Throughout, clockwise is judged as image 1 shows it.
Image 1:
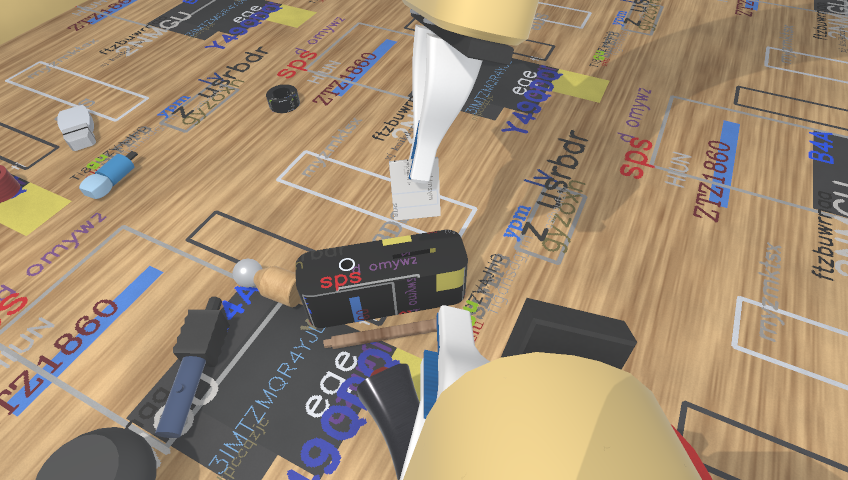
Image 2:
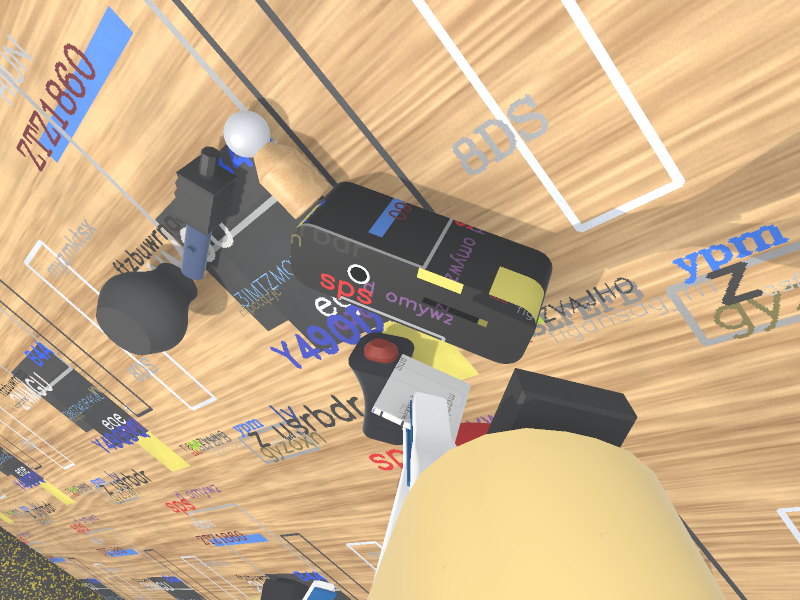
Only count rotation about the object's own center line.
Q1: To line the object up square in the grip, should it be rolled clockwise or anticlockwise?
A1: anticlockwise
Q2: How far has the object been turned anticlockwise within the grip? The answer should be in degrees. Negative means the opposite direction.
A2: -4
